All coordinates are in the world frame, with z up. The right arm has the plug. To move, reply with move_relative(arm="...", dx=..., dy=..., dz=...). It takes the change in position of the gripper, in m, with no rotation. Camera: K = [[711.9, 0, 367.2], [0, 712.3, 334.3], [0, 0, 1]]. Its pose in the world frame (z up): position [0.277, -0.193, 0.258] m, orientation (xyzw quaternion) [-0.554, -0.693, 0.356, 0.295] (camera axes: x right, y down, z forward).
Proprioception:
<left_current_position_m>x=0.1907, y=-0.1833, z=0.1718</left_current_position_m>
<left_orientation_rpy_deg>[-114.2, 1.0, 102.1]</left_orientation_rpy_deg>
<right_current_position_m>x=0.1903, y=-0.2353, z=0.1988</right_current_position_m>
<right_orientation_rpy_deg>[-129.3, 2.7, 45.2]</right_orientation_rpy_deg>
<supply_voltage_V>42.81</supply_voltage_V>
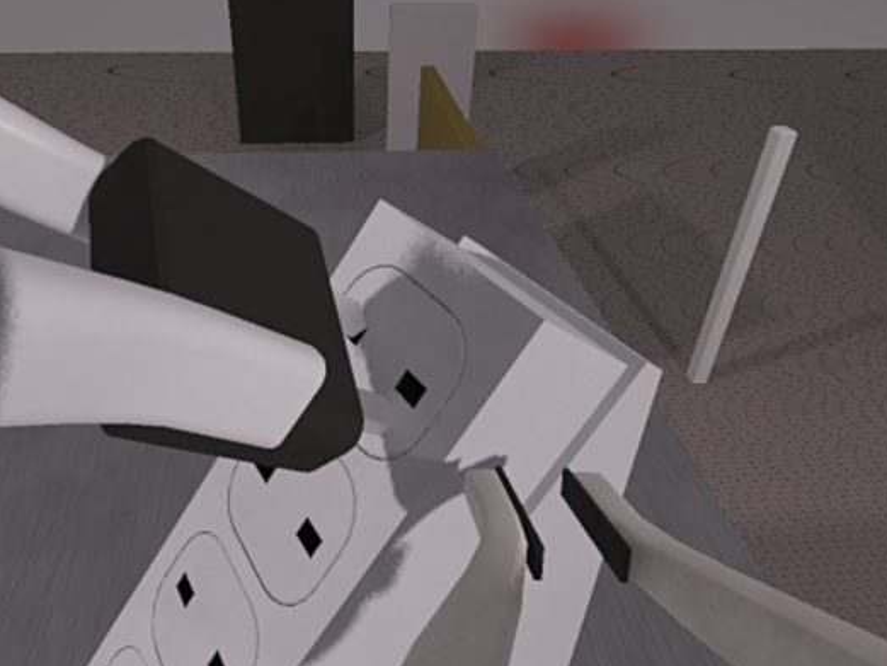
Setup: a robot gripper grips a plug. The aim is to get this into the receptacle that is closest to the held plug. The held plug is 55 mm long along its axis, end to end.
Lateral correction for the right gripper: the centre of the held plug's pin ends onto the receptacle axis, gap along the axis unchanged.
move_relative(arm="right", dx=-0.0009, dy=0.0013, dz=0.0021)
